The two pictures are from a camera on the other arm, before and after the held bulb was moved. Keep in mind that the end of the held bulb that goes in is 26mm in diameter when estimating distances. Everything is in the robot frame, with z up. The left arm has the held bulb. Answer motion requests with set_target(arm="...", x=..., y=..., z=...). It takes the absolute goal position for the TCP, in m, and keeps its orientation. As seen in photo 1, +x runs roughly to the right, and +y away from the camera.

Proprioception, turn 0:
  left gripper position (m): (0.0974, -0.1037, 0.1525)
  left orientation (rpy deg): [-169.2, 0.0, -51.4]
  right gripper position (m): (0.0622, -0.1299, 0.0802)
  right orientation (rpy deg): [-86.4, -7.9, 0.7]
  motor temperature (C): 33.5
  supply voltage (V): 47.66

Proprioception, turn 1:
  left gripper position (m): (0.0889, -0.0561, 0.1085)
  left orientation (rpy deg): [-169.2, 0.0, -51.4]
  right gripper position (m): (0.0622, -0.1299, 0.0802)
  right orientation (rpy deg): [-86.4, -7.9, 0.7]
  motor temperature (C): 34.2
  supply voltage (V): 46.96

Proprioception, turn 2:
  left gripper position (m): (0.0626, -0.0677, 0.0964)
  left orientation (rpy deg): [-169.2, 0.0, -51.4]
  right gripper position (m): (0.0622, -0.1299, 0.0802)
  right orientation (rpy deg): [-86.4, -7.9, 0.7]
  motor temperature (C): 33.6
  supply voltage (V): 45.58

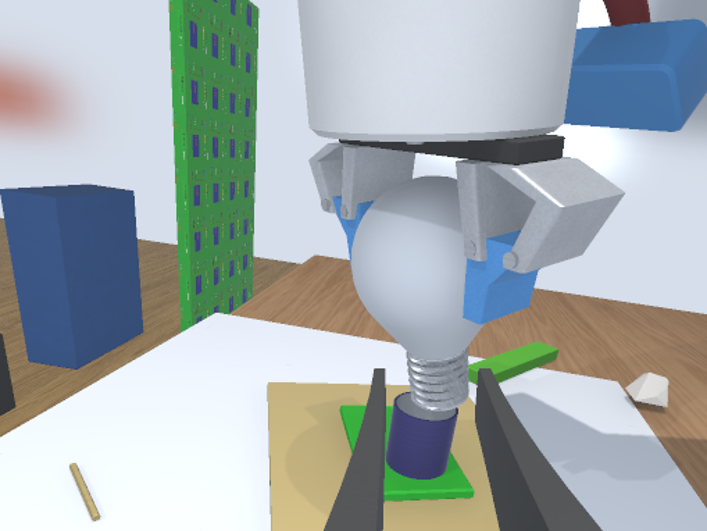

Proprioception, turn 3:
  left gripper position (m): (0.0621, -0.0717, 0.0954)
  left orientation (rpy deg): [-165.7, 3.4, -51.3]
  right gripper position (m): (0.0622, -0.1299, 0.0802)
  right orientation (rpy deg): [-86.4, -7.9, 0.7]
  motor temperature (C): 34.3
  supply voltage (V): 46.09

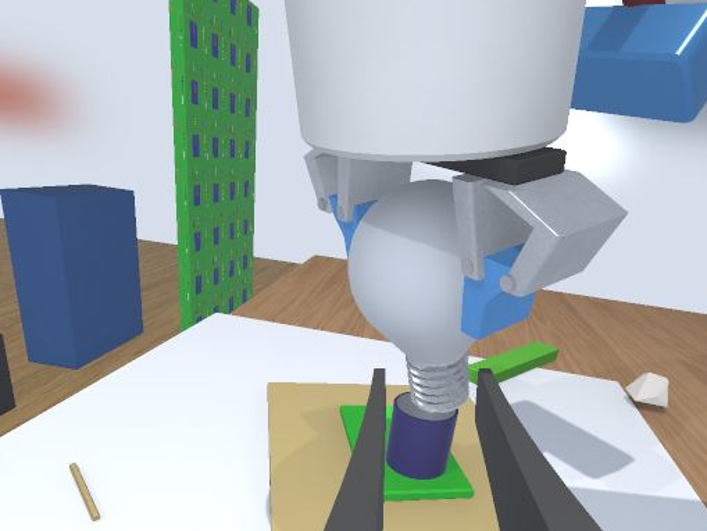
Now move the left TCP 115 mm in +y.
set_target(arm="left", x=0.0621, y=0.0433, z=0.0954)
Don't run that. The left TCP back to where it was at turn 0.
set_target(arm="left", x=0.0974, y=-0.1037, z=0.1525)
